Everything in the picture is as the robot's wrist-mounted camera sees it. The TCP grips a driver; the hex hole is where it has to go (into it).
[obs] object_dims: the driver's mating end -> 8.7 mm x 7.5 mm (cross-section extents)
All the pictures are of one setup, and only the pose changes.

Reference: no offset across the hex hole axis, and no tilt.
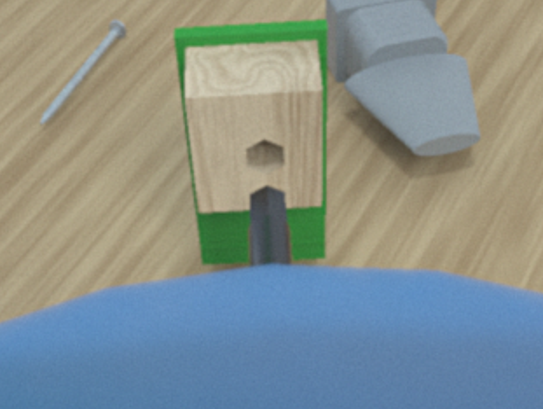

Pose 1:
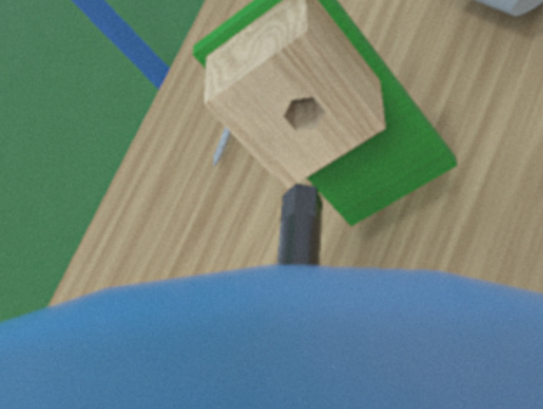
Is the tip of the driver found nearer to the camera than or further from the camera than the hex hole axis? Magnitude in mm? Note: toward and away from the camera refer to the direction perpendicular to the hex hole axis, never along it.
Further, 1.4 mm

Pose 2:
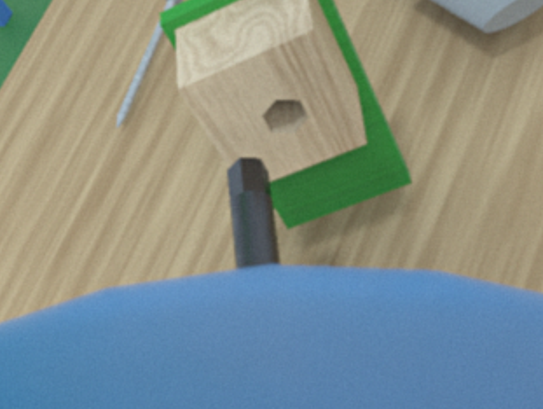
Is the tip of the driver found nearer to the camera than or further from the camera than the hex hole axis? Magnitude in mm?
Further, 5.9 mm

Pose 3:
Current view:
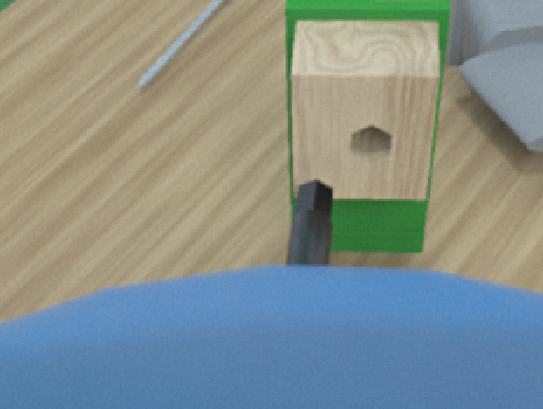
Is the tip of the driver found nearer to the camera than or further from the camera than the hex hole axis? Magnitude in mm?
Further, 8.2 mm

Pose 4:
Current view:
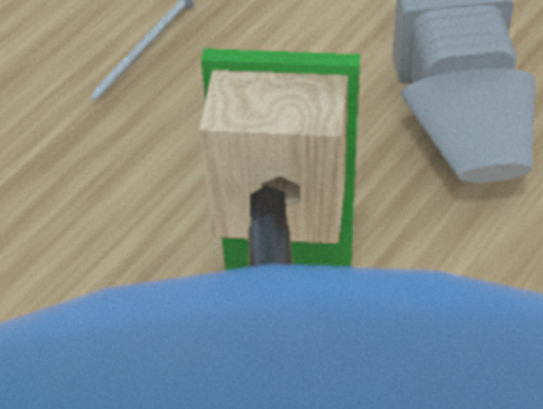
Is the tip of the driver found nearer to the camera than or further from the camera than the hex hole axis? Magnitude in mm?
Nearer, 0.8 mm

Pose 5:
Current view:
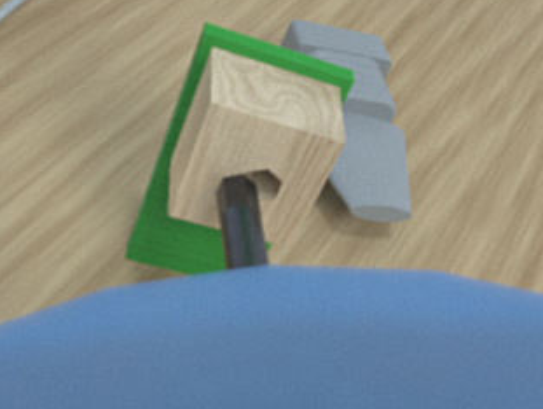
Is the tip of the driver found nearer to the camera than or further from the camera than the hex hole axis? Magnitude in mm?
Nearer, 2.0 mm

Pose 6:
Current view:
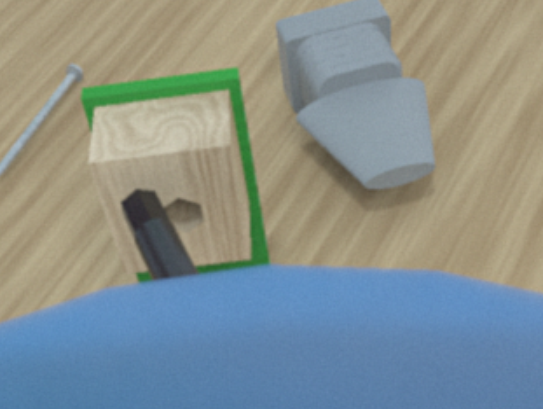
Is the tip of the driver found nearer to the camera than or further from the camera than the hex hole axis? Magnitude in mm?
Nearer, 4.4 mm

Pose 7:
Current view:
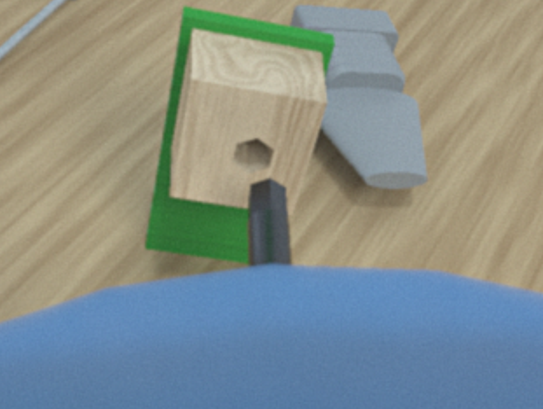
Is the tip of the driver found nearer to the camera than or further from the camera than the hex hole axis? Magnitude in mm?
Nearer, 0.7 mm
